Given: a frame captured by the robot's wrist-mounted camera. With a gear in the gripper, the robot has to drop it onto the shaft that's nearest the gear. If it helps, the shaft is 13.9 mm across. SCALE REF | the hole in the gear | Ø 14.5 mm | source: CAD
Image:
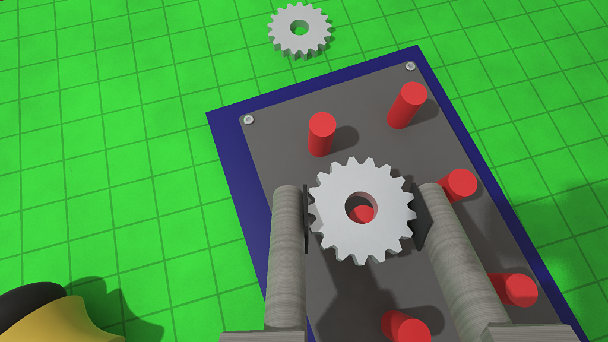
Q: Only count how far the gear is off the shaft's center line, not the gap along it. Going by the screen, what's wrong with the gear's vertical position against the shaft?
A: It's high
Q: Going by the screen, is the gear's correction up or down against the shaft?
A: The correction is down on the screen.
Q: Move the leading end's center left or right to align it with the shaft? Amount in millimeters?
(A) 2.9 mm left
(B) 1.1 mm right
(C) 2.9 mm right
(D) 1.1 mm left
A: C
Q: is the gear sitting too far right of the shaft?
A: no
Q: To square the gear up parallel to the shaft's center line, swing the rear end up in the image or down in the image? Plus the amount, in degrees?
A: down, 2°
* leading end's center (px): x=358, y=211
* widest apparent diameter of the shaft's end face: 31 px
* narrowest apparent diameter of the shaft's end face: 29 px
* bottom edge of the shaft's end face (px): x=364, y=235
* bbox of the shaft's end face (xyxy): [349, 205, 378, 235]
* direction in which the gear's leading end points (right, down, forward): [-0.01, 0.33, 0.94]
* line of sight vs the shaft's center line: 14°
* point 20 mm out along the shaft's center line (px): x=373, y=212
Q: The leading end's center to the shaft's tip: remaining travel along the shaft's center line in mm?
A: Unclear from nearly end-on: probably 0 to 14 mm. A look from the side would settle it.
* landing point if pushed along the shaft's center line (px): x=357, y=212
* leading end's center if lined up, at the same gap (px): x=365, y=219
